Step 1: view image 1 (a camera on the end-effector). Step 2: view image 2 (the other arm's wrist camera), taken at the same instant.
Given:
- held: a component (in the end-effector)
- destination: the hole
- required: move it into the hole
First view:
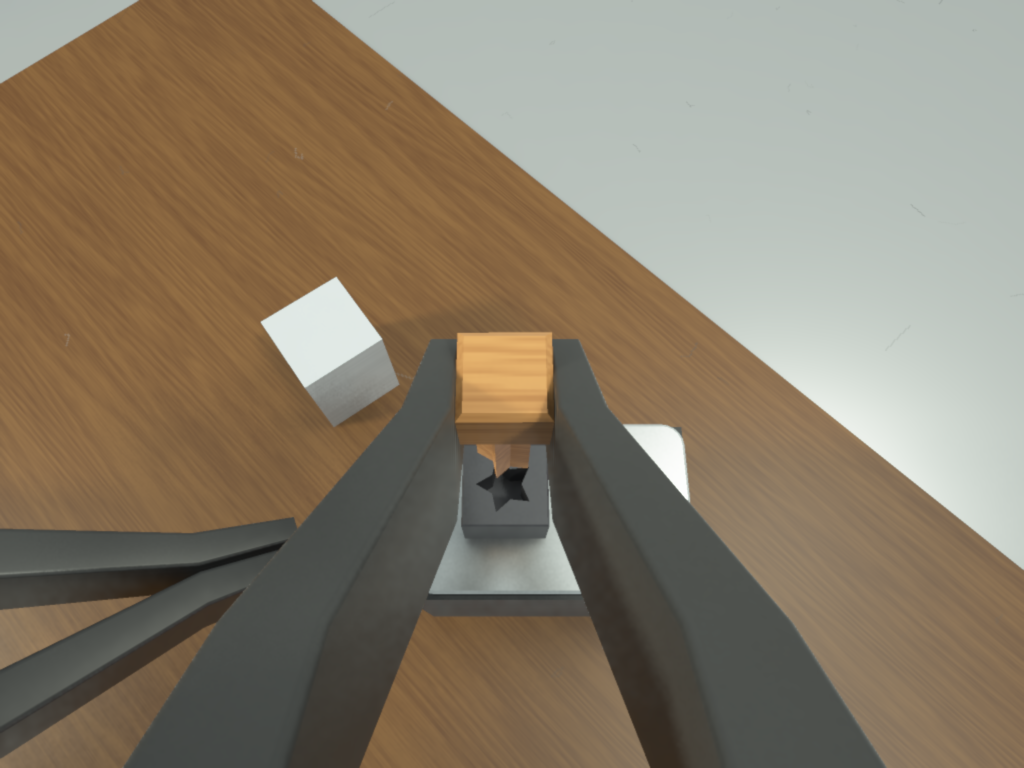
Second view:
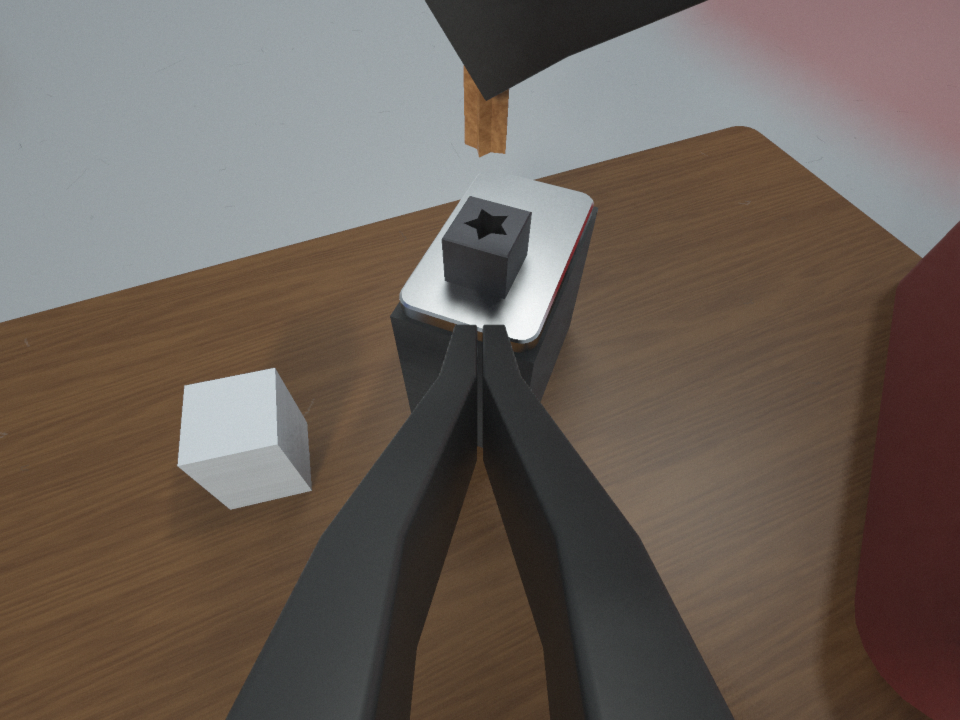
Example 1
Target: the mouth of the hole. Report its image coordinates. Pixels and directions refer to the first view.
(505, 484)
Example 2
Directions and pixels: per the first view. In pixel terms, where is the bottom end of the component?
(505, 452)
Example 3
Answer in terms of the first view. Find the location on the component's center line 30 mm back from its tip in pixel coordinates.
(504, 397)
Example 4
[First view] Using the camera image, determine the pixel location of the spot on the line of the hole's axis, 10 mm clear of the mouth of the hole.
(505, 472)
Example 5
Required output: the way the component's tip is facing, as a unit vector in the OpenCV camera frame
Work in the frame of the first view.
[0.00, 0.37, 0.93]
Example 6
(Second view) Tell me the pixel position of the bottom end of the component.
(487, 145)
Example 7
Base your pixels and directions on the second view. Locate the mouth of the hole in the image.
(487, 224)
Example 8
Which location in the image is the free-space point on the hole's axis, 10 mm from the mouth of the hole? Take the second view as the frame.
(488, 193)
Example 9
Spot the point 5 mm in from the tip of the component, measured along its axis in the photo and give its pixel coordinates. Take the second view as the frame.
(488, 125)
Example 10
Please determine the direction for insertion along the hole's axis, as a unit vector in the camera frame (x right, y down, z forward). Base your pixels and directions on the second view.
[-0.01, 0.57, 0.82]
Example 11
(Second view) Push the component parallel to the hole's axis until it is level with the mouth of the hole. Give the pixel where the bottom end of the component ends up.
(486, 223)
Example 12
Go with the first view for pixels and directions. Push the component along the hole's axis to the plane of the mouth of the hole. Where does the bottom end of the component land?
(505, 481)
